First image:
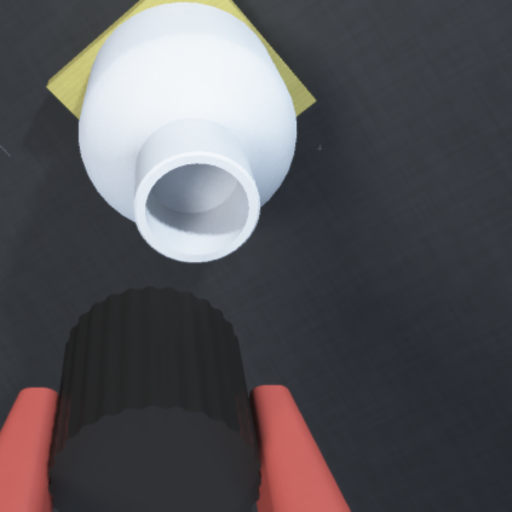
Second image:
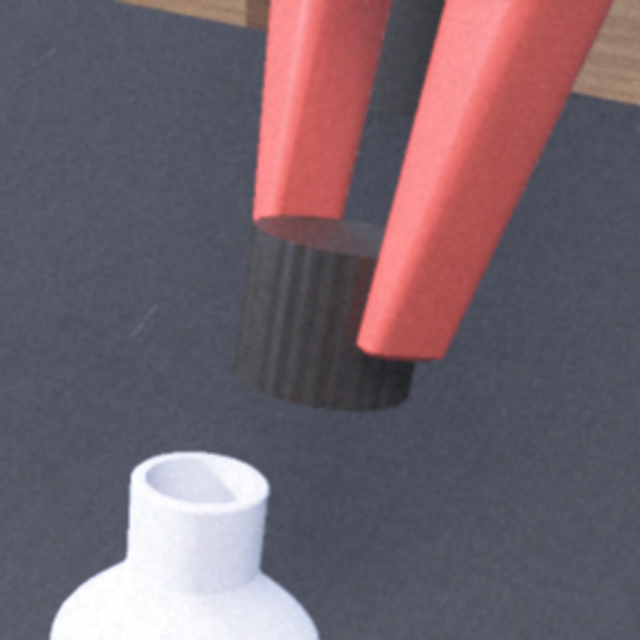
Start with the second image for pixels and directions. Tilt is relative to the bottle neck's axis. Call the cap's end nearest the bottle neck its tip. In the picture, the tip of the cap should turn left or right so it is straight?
right
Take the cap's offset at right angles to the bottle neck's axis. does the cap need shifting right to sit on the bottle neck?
no
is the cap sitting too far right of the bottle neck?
yes
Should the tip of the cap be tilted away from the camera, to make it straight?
Yes
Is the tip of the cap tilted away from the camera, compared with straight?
No
